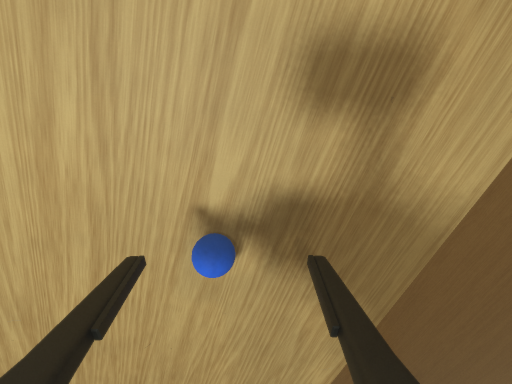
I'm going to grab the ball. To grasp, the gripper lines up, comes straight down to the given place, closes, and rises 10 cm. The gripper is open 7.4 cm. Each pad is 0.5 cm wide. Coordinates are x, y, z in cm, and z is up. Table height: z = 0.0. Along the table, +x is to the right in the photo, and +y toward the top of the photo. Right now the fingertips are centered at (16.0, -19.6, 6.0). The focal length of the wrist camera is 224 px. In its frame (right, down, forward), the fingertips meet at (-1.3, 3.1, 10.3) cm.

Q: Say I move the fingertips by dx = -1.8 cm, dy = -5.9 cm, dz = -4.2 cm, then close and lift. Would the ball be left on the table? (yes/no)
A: yes

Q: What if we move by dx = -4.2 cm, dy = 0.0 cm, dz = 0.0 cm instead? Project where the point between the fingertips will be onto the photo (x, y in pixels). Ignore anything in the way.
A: (134, 260)

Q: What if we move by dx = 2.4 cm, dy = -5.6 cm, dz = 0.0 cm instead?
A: (275, 335)

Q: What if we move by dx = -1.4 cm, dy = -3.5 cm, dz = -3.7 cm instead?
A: (213, 263)

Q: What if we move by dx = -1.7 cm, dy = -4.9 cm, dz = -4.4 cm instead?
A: (212, 269)
